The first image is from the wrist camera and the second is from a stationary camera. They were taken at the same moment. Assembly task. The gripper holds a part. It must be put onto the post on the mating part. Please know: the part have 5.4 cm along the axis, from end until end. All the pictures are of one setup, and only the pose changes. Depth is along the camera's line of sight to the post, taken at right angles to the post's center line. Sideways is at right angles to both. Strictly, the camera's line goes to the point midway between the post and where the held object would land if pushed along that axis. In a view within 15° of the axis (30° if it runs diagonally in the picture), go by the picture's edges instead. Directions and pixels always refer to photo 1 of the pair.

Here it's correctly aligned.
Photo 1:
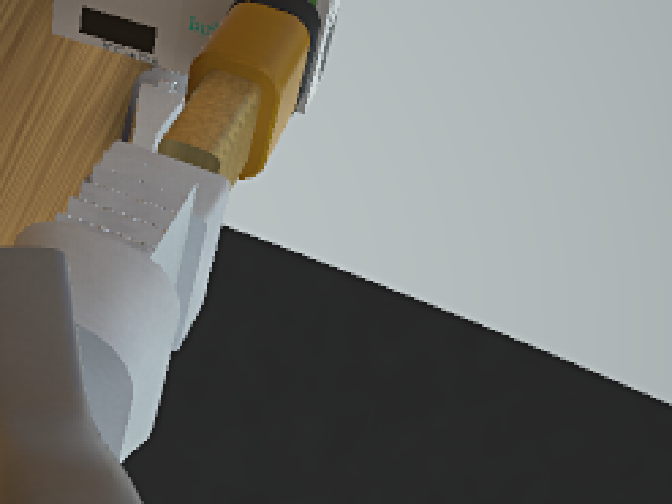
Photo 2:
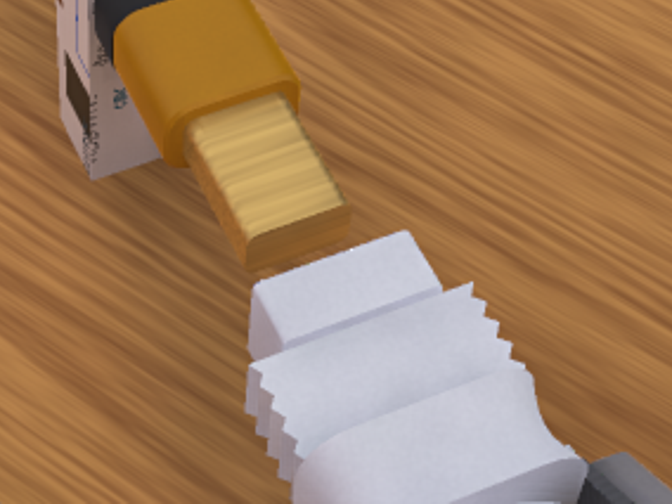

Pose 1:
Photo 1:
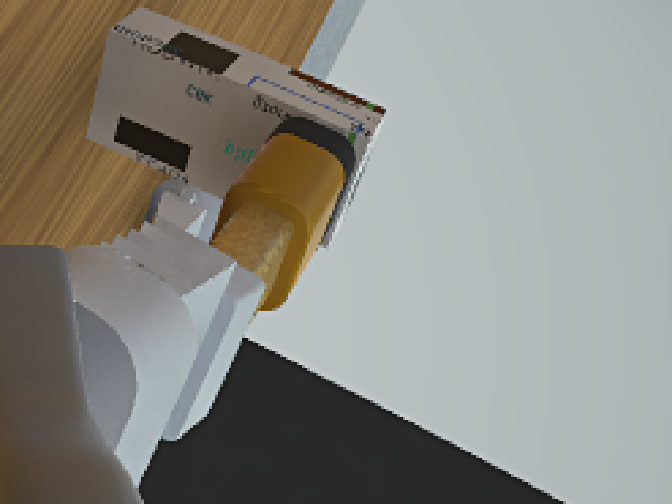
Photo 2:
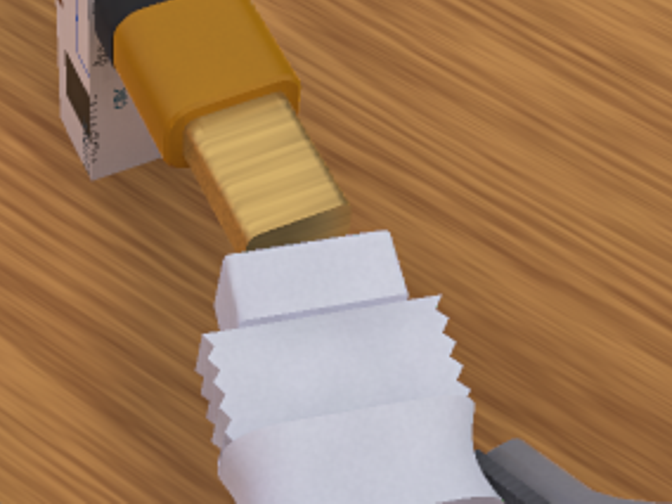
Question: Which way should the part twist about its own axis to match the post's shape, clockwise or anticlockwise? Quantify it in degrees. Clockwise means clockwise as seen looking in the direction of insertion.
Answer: anticlockwise, 0.5°
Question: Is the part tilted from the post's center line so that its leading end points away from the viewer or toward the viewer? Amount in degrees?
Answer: away, 9.1°

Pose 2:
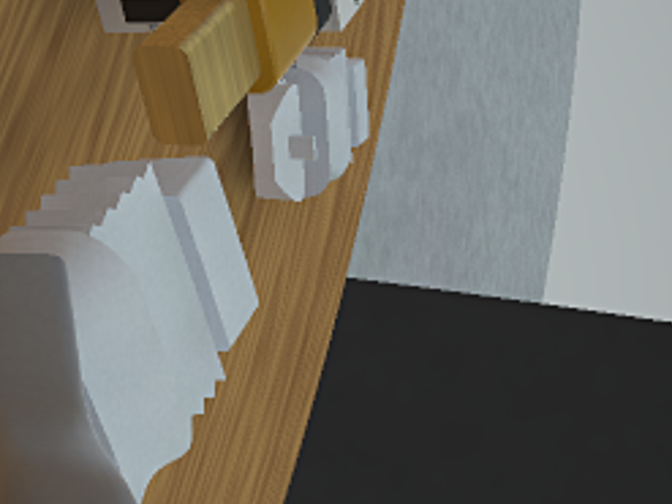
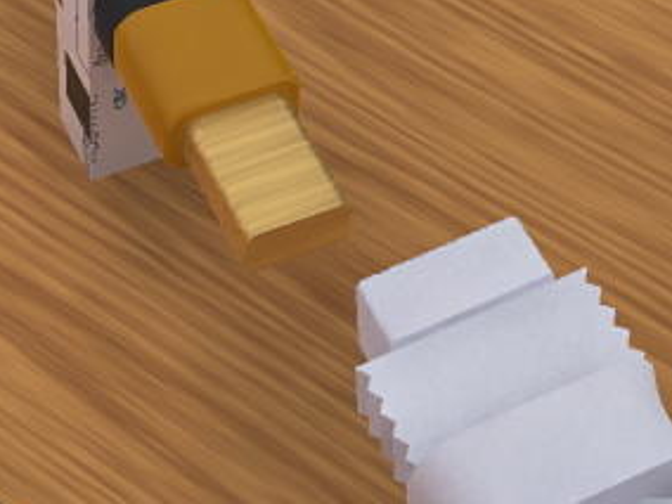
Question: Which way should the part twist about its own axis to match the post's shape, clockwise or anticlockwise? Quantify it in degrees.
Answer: clockwise, 6.7°
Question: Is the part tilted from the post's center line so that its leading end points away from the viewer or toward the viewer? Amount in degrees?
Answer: away, 0.2°
